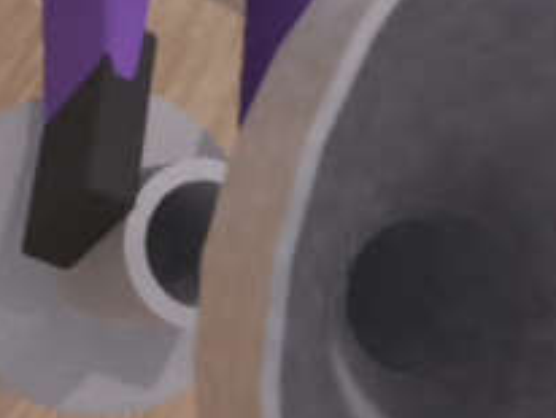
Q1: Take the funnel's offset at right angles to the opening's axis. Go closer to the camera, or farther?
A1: Farther.

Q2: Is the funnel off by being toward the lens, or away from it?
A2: Toward the lens, 6.9 mm.

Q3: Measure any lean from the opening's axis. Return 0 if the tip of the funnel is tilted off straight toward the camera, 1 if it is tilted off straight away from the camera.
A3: 1

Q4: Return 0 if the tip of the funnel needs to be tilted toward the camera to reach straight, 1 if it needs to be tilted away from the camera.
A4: 0

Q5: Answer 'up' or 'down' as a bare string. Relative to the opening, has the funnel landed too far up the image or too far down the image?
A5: down

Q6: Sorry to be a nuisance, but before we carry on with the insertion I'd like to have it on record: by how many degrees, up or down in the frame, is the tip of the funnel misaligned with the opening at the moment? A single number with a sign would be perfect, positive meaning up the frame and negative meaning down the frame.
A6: +3°
